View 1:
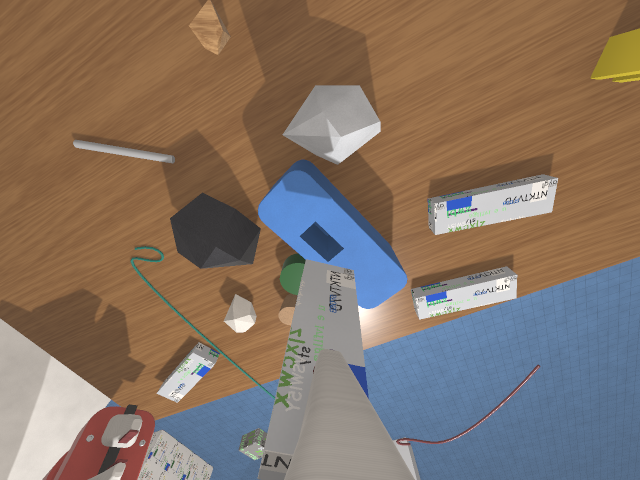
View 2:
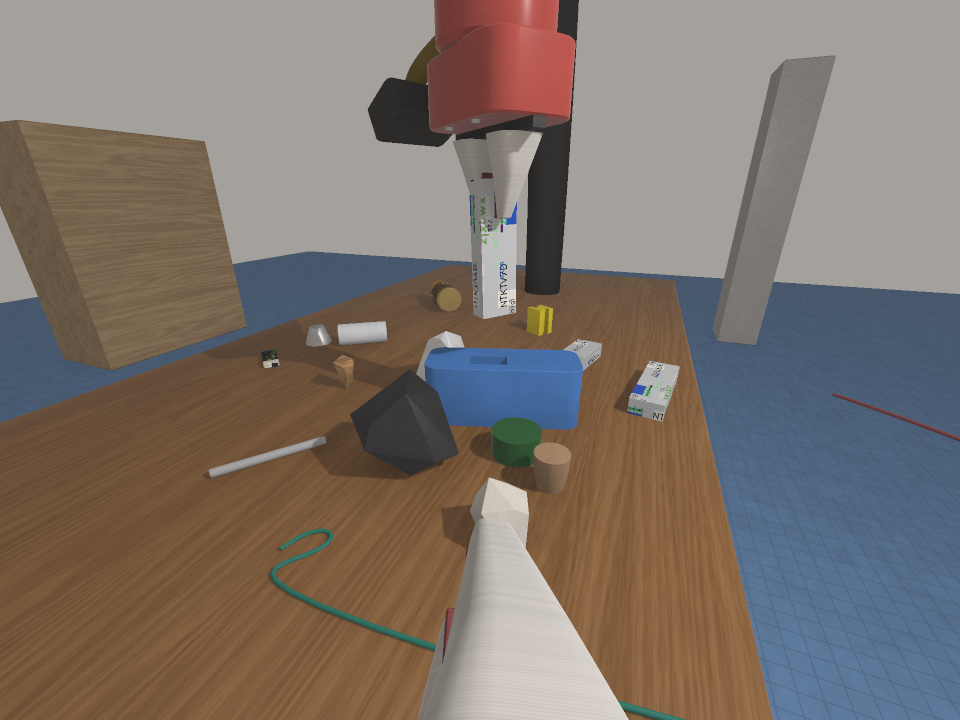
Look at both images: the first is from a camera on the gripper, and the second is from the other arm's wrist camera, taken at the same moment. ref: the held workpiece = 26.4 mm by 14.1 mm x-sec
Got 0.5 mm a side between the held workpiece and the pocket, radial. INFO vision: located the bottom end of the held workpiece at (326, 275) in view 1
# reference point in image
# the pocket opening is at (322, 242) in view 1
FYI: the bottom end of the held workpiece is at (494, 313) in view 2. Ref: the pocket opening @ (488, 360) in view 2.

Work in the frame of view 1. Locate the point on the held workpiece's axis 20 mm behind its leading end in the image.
(325, 298)
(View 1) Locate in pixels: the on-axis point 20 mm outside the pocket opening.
(321, 256)
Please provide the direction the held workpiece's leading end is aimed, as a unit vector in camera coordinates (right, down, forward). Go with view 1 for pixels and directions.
[0.05, -0.45, 0.89]
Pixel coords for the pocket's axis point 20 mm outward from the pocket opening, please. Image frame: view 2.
(488, 334)
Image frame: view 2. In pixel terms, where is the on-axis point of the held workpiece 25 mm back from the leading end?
(494, 278)
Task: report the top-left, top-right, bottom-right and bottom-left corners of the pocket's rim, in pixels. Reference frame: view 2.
(471, 356), (507, 356), (506, 364), (469, 363)
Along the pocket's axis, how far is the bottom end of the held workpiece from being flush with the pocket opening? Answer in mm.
36.0 mm
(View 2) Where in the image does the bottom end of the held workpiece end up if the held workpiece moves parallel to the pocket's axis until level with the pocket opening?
(493, 360)
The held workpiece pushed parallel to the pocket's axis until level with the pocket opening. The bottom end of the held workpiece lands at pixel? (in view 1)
(326, 246)
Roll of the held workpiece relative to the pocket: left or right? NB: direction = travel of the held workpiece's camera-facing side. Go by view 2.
Right
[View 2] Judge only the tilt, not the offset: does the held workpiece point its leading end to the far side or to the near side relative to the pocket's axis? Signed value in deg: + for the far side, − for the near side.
+1.9
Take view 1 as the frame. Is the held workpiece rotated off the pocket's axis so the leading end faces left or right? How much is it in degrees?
2.5° right
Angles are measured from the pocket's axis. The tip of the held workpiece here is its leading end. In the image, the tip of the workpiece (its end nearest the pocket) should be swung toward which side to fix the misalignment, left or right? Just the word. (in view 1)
left
